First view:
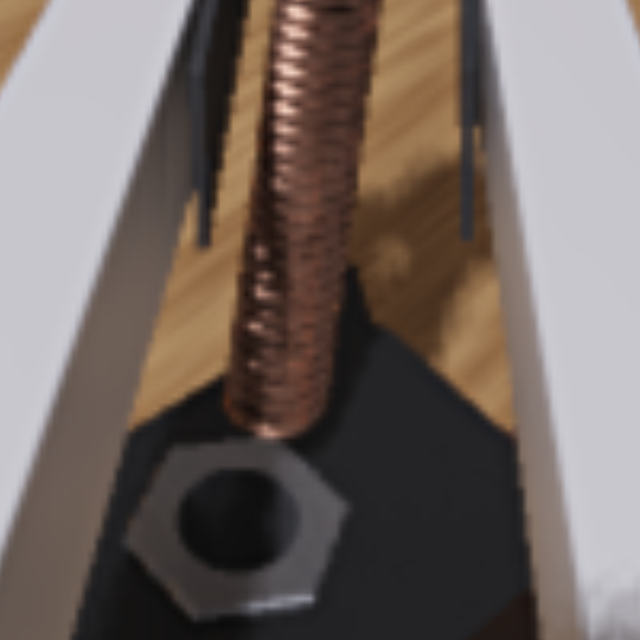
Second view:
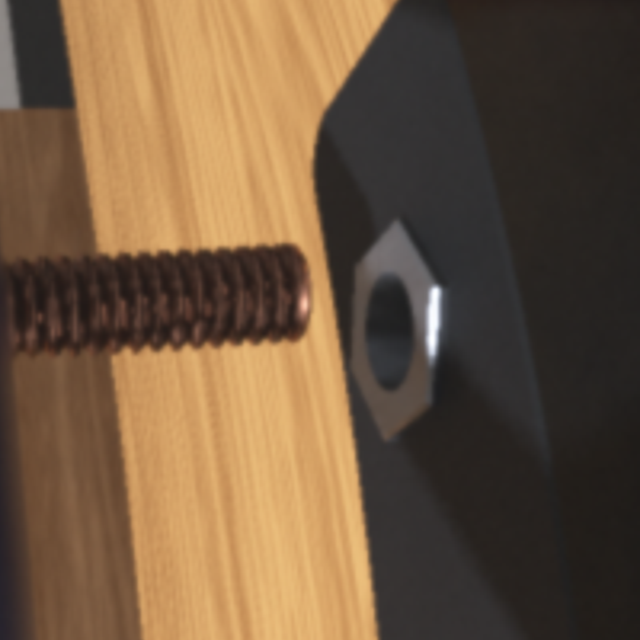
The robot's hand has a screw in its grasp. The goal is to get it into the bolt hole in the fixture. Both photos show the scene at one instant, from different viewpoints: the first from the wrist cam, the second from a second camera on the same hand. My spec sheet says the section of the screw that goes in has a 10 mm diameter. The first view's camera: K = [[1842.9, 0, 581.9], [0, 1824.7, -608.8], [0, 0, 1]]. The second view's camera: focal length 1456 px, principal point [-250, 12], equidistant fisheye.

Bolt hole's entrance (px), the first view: [238, 518]
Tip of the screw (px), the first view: [274, 400]
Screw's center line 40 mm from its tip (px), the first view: [323, 35]
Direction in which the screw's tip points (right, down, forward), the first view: [-0.15, 0.96, 0.25]
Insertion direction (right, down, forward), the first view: [-0.19, 0.95, 0.25]
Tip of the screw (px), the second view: [296, 292]
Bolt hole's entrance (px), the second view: [389, 331]
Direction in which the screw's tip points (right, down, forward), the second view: [1.00, -0.02, -0.02]
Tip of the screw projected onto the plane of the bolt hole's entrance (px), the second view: [366, 289]
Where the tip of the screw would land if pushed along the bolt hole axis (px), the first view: [262, 463]
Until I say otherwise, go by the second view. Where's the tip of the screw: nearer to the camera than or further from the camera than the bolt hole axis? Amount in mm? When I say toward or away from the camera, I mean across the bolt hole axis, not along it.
Further, 5.2 mm
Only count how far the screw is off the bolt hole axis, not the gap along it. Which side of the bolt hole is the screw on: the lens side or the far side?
the far side
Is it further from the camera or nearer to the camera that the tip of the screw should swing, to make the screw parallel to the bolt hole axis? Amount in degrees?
Further, 1°
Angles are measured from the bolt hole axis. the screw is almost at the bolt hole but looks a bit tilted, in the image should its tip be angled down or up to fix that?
its tip should be angled down.
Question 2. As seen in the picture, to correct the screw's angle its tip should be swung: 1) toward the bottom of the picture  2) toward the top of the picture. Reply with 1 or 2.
1
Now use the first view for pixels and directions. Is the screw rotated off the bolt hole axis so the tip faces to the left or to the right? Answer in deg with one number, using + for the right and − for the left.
+2
